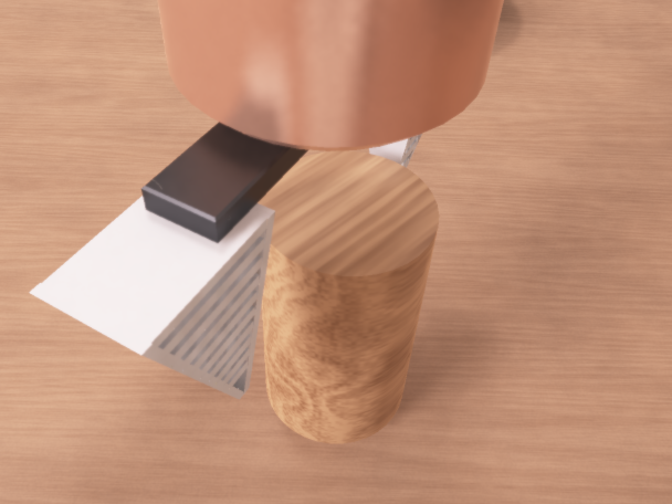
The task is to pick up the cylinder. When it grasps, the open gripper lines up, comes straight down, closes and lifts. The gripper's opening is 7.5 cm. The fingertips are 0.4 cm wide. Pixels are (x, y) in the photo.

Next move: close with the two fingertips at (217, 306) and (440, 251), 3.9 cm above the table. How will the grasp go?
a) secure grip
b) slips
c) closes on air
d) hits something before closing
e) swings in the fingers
a
